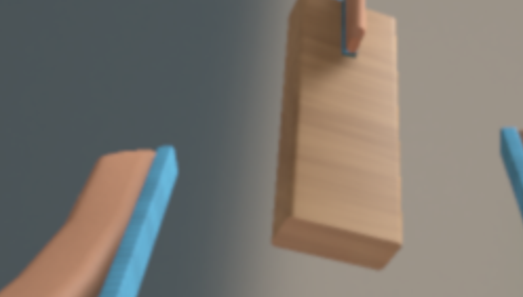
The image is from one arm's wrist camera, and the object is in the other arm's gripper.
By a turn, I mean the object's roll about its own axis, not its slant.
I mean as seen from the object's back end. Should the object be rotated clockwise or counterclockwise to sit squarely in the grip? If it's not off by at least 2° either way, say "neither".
Clockwise
